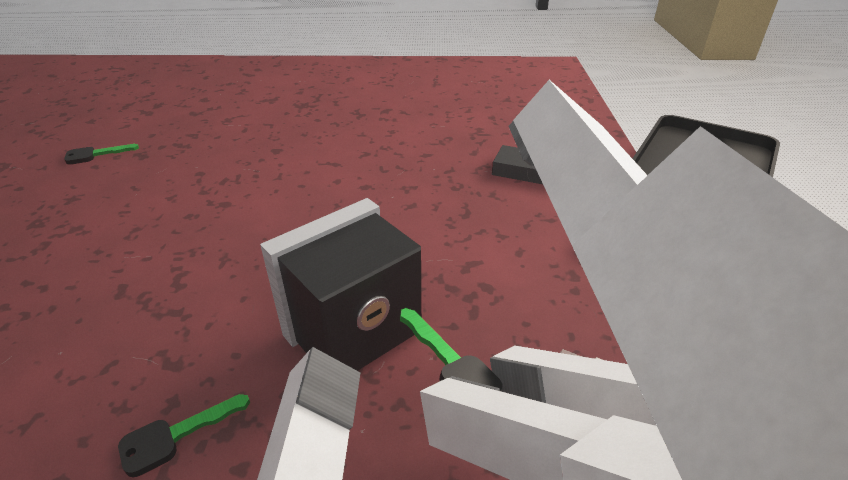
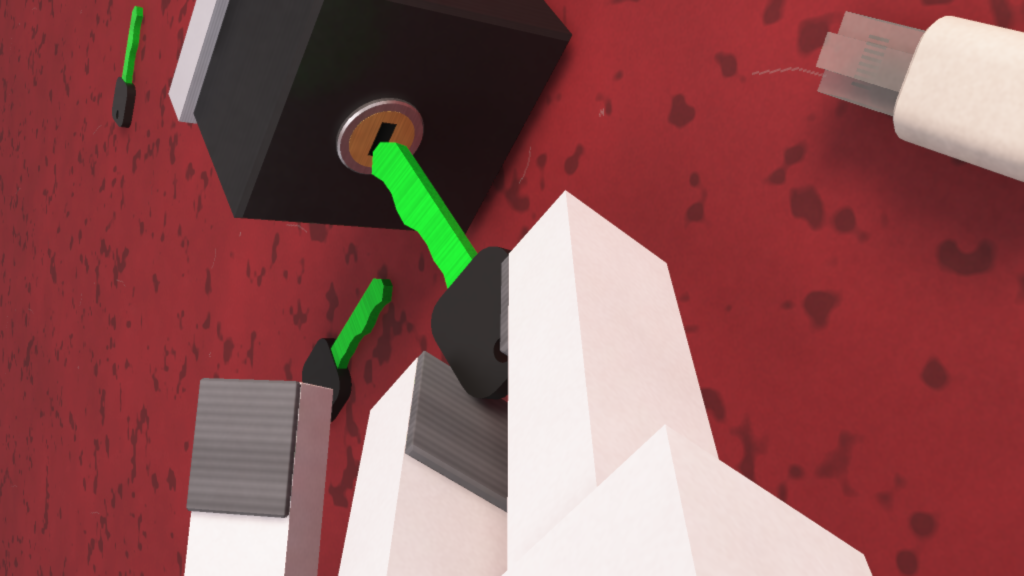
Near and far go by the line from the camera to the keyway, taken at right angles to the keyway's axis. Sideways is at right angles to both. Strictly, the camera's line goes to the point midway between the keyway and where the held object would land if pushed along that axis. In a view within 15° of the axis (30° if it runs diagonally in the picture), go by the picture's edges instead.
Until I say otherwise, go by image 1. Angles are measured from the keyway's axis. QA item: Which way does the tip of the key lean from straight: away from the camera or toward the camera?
The tip leans 4° toward the camera.
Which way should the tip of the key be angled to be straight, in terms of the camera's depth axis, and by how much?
Away from the camera, 4°
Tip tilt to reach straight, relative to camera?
4° away from the camera.
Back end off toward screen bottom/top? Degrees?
Toward screen bottom, 4°
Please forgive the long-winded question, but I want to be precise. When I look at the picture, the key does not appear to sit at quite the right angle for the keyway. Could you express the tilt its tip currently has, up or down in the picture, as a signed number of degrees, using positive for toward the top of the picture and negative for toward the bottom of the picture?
+4°
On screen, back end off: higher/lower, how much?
Lower, 4°
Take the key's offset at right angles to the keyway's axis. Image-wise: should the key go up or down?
Down
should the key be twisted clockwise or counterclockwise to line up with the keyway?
counterclockwise
